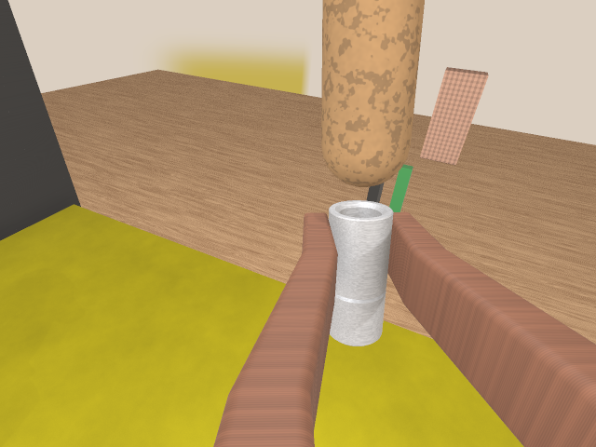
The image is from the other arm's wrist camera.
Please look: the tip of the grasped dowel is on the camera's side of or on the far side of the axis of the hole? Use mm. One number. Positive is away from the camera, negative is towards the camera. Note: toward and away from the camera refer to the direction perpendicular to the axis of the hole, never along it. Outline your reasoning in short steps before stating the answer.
Leading end at (362, 185), hole at (360, 209)
Gap along the axis ≈ 23.9 mm
Pushed straight in, it lands at (355, 309)
Its miss has a component of 91.4 px towards the camera
Scale that way ≈ 1.52 px/mm
Offset = 91.4 / 1.52 = 60.1 mm
So: -60.1
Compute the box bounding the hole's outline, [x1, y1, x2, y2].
[339, 203, 381, 216]
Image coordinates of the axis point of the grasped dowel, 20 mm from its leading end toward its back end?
(369, 46)
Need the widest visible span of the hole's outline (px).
42 px
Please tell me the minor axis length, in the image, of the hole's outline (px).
13 px
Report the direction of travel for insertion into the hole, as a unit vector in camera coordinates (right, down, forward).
[0.02, 0.94, 0.35]
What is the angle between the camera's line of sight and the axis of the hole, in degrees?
72 degrees
